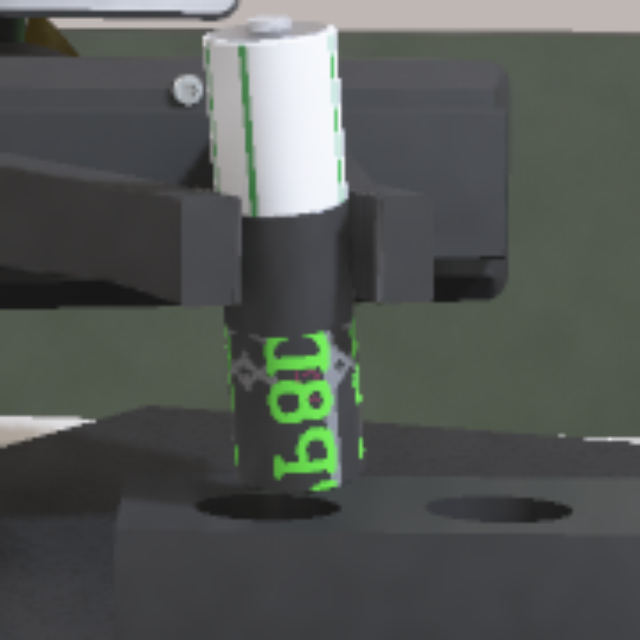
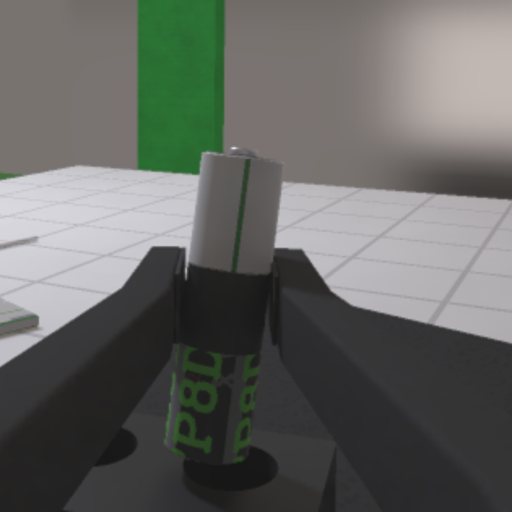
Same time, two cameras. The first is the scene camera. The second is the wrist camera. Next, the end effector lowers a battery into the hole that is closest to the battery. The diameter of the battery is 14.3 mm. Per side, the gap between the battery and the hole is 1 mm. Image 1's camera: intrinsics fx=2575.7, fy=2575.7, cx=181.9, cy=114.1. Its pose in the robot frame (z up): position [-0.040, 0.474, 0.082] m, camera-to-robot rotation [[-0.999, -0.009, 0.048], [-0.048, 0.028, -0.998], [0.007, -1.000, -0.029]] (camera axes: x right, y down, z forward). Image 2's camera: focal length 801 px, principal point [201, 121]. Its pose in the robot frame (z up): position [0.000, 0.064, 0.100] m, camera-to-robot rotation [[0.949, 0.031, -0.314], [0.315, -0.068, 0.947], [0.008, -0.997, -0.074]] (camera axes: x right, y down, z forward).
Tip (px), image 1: [300, 474]
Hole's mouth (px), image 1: [267, 506]
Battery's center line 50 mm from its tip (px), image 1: [268, 30]
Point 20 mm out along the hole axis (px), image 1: [268, 326]
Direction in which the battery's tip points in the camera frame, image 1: [0.08, 0.98, 0.18]
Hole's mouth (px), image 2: [230, 465]
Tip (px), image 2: [206, 449]
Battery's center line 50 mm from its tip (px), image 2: [243, 156]
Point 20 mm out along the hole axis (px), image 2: [231, 351]
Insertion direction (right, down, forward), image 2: [-0.01, 1.00, 0.07]
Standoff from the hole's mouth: 3.3 mm
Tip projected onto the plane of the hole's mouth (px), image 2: [206, 467]
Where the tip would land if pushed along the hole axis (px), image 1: [300, 503]

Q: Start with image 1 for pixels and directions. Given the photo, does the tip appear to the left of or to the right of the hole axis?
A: Right

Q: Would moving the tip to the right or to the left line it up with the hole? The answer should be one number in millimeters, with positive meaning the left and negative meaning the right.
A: 3.7

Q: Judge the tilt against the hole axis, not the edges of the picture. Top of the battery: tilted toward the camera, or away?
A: Toward

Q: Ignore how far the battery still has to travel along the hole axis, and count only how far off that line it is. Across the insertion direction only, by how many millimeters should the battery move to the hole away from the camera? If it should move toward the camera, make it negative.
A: -2.1 mm

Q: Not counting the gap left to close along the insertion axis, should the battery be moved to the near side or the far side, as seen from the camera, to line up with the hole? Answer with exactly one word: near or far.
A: near

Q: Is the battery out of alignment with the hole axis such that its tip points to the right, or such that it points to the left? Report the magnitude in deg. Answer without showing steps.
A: Right, 4°

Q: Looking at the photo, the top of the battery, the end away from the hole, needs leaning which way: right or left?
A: right

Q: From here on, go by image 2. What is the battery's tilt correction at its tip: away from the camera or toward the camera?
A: The tip needs 7° away from the camera.

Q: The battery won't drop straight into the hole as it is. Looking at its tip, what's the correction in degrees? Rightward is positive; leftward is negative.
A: +7°

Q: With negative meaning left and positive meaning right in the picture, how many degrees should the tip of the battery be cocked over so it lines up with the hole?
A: 7°
